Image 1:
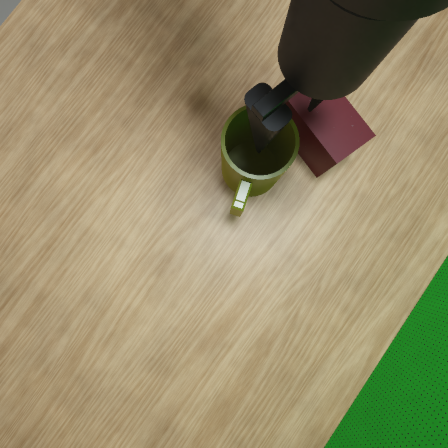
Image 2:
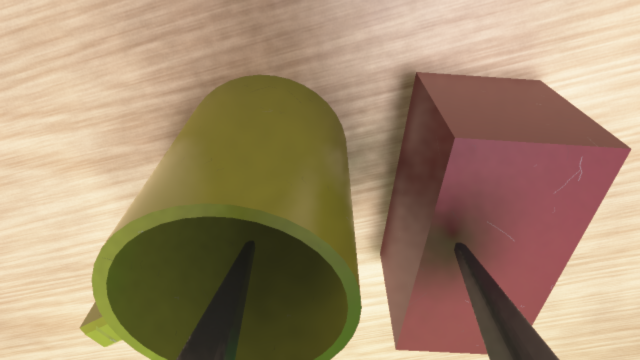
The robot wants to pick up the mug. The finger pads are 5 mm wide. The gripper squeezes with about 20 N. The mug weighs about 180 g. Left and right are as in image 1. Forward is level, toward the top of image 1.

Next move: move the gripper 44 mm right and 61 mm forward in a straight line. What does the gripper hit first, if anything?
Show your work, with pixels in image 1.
Path of the gripper's tip: (284, 130) to (327, 71)
Height above the table: 57 mm to 57 mm
After 28 mm, a finger hits the mug at (278, 111).
Answer: The mug
